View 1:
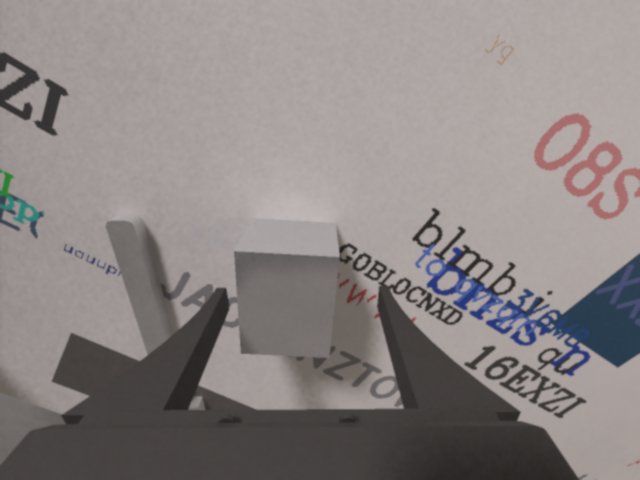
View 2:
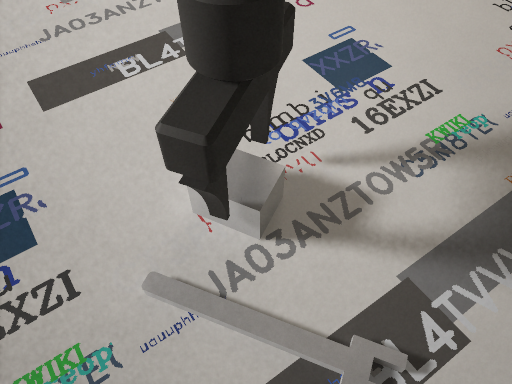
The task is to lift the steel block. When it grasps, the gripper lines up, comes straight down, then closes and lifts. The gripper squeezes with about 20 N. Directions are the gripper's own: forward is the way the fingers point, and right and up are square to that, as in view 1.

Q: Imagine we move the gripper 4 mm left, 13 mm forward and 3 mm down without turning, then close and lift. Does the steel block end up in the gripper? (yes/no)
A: yes
